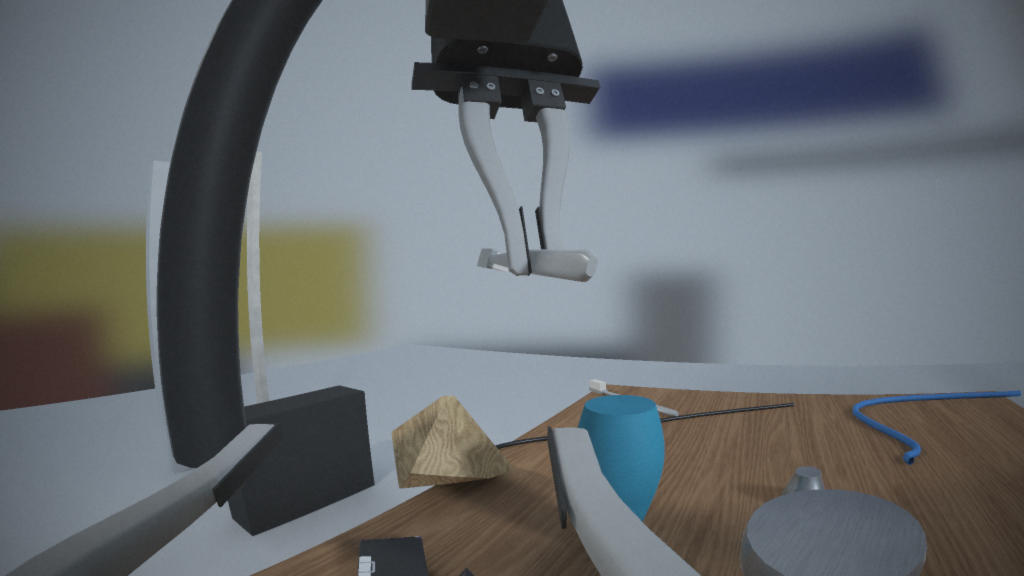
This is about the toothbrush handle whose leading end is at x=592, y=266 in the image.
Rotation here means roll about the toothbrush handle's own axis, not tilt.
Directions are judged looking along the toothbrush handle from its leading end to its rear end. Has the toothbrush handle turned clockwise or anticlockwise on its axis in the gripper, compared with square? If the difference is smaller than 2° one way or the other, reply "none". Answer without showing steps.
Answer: Clockwise
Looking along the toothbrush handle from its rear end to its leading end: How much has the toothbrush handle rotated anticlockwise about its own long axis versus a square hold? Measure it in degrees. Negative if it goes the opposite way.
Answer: 17
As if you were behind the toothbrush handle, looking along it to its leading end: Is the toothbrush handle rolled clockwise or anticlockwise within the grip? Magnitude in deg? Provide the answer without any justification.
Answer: Anticlockwise, 17°
